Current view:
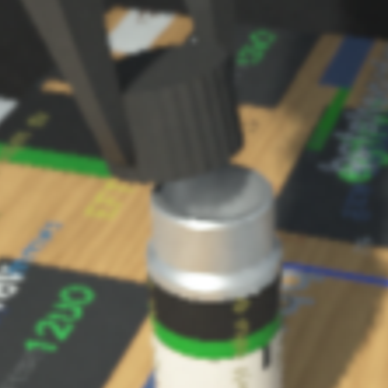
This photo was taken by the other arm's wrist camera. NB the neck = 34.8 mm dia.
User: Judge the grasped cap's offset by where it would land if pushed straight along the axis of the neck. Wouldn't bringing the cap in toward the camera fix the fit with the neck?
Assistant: Yes

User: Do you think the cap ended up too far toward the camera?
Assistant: No

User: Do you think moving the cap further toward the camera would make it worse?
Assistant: No

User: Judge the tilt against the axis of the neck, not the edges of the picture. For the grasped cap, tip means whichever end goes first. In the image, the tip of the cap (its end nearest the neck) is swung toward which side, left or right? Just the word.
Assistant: right

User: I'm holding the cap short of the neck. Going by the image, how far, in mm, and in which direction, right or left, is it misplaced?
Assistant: 9.6 mm, left

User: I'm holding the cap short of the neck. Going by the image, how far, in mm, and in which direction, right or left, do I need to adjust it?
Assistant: 9.6 mm, right

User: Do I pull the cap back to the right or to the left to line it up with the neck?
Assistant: right

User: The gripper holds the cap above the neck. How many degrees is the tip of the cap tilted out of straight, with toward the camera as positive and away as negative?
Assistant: +8°
